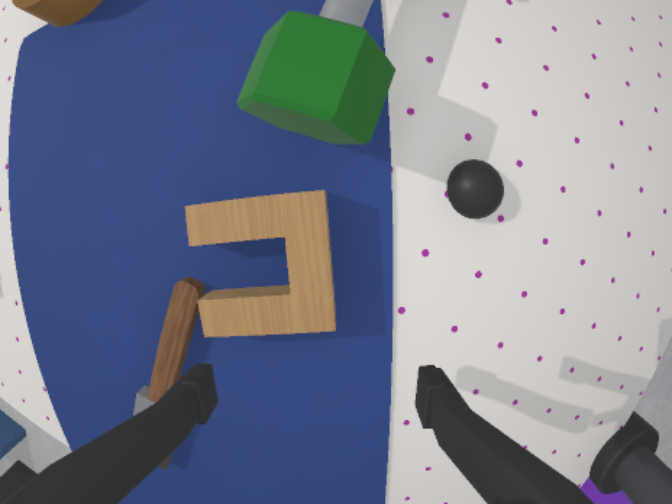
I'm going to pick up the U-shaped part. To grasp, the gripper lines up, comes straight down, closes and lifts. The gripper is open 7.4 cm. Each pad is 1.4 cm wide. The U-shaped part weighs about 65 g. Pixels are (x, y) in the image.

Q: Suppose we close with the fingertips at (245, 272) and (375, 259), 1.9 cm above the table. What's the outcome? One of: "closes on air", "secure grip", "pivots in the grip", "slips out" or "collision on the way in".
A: secure grip
